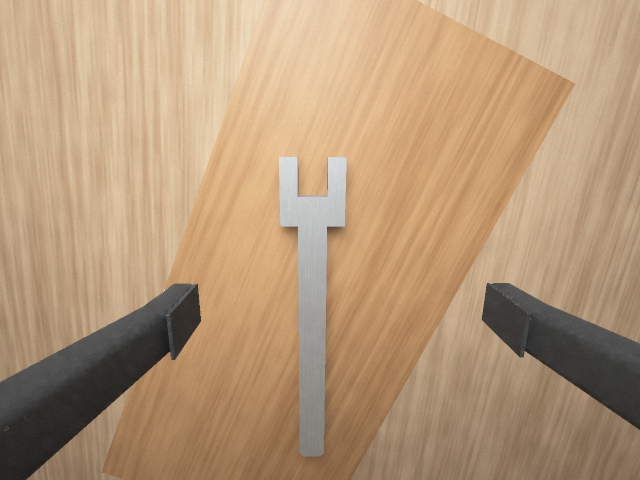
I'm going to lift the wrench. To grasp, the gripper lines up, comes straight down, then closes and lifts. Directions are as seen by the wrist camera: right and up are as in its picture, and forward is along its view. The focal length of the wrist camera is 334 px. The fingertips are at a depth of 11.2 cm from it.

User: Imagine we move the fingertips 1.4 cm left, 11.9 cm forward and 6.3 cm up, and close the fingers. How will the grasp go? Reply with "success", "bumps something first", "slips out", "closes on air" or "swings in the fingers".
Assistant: swings in the fingers

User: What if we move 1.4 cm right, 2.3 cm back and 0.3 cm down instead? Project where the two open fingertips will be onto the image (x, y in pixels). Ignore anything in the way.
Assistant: (222, 330) and (577, 328)

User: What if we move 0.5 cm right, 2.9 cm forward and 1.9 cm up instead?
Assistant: (237, 244) and (462, 244)

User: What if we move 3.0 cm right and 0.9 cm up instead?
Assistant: (290, 275) and (572, 275)

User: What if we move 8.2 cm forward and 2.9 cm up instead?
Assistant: (251, 226) and (414, 226)

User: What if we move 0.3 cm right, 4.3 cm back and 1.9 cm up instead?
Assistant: (135, 248) and (597, 248)

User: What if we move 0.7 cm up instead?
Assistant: (199, 282) and (483, 281)

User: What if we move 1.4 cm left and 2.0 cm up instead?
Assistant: (157, 243) and (442, 243)

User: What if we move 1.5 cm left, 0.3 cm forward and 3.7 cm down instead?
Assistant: (157, 411) and (435, 408)
